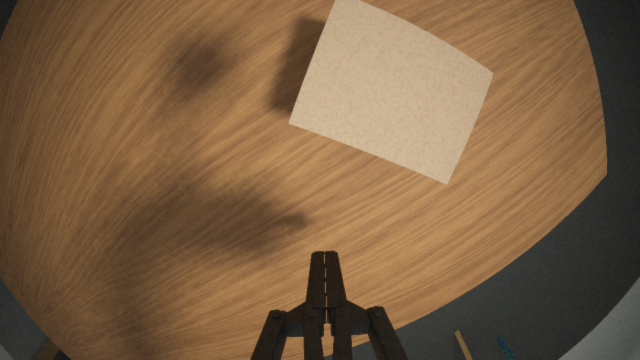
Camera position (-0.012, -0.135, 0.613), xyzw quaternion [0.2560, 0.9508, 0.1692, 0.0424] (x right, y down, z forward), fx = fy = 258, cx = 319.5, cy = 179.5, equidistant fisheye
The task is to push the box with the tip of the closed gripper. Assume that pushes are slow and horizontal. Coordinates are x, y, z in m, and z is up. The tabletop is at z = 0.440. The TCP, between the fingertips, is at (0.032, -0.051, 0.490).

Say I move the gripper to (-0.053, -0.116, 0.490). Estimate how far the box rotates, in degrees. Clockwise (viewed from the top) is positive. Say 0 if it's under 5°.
-24

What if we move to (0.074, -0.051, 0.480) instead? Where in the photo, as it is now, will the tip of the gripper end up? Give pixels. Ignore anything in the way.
(270, 273)

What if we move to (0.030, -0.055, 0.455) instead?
(323, 222)
